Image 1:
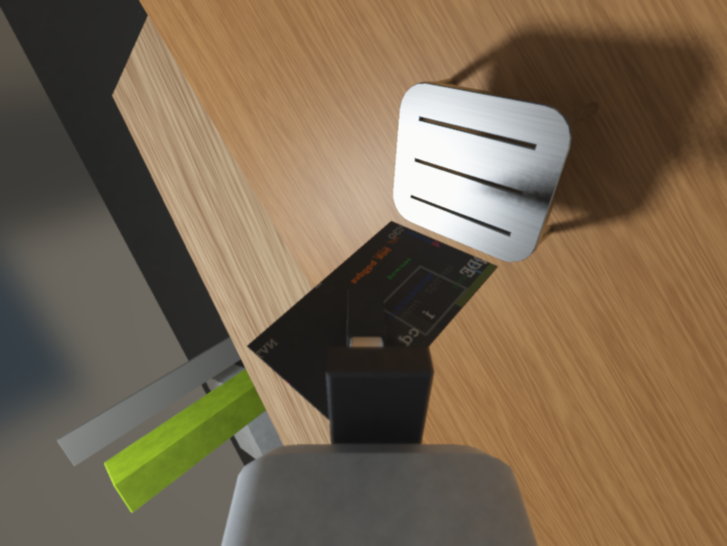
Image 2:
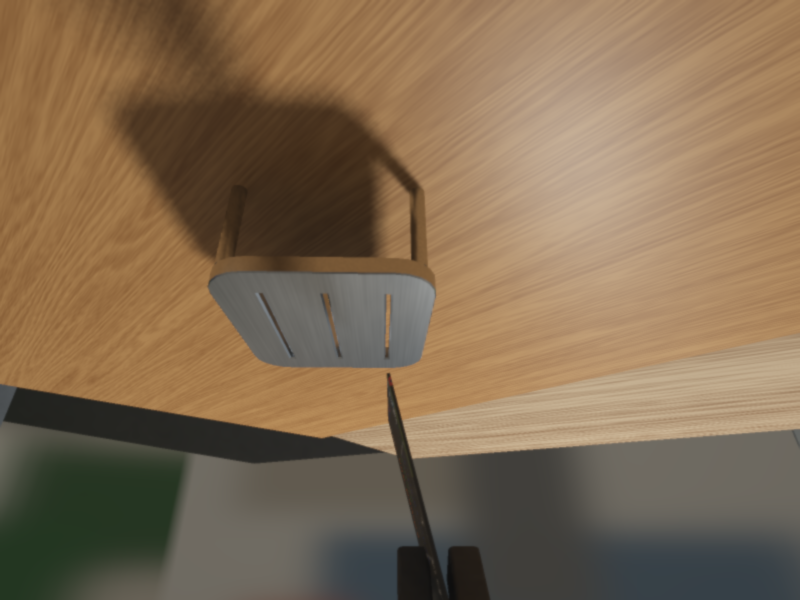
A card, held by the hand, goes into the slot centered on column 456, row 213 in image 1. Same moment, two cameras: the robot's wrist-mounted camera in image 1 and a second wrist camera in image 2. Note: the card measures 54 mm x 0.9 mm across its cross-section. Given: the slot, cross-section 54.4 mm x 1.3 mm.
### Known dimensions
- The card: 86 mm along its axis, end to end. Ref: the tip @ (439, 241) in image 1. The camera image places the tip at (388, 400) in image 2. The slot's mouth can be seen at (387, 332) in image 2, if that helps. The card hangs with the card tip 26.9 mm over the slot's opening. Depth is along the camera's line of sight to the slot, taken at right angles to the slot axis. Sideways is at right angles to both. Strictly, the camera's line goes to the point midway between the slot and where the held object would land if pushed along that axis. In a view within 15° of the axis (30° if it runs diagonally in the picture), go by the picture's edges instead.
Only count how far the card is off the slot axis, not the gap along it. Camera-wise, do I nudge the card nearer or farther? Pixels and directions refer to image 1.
farther

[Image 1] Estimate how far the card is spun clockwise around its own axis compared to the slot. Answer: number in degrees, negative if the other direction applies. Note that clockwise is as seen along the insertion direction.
-1.2

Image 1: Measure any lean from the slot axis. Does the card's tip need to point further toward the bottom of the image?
Yes

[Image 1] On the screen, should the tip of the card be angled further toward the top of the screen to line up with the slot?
No

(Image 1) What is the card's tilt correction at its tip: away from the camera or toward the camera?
The tip needs 11.0° away from the camera.

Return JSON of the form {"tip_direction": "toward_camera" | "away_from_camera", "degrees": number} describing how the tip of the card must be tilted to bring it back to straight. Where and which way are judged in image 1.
{"tip_direction": "away_from_camera", "degrees": 11.0}
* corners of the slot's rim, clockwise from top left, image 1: (412, 195), (507, 232), (507, 234), (412, 198)
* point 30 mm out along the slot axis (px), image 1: (419, 236)
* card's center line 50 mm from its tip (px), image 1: (362, 317)
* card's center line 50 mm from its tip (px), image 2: (435, 585)
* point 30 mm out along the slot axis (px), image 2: (387, 416)
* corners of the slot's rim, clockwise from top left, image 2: (386, 296), (391, 296), (388, 358), (385, 358)
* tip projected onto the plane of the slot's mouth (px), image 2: (388, 321)
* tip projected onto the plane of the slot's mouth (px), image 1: (471, 220)
